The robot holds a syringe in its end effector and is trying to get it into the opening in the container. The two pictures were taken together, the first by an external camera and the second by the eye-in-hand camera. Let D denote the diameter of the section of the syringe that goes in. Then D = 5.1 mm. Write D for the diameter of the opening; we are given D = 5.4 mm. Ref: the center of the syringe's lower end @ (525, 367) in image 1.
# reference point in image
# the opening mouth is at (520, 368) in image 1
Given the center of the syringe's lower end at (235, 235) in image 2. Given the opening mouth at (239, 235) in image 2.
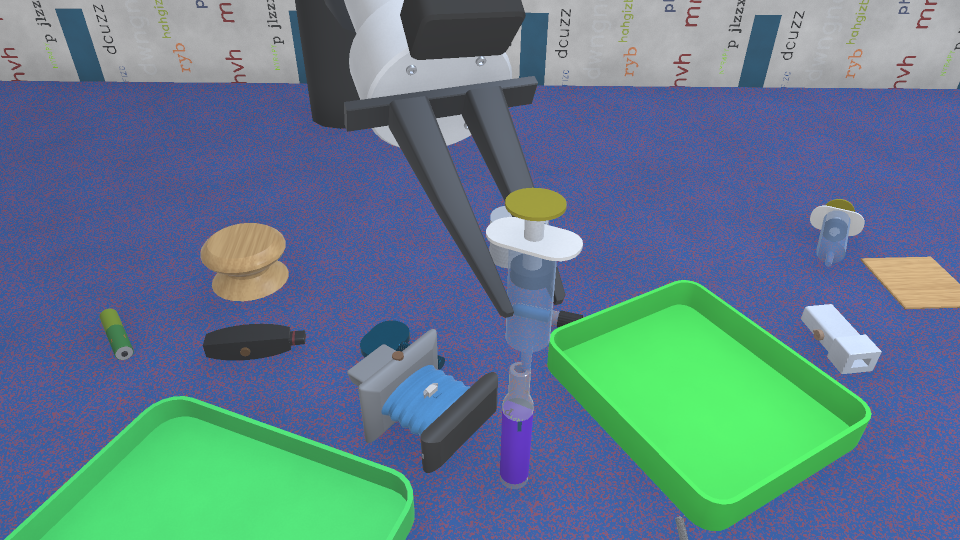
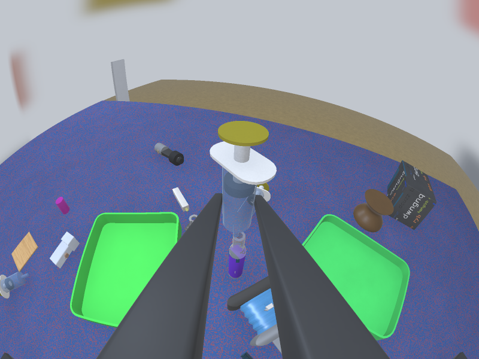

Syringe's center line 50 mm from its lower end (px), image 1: (531, 274)
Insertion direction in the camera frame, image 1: [-0.01, 0.81, 0.58]
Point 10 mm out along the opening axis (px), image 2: (240, 227)
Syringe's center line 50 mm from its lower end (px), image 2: (239, 185)
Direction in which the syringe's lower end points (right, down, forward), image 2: [-0.05, 0.76, 0.65]
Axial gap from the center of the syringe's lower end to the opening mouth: 0.2 mm
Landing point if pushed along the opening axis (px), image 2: (235, 235)
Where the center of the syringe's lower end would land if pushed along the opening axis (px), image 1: (525, 367)

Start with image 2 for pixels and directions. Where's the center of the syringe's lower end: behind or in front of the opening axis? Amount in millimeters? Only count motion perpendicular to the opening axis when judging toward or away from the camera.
Behind, 0.1 mm

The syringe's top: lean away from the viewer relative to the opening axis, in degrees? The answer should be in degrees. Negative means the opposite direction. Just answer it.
-0.8

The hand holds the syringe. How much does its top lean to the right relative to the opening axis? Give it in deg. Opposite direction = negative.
-0.1
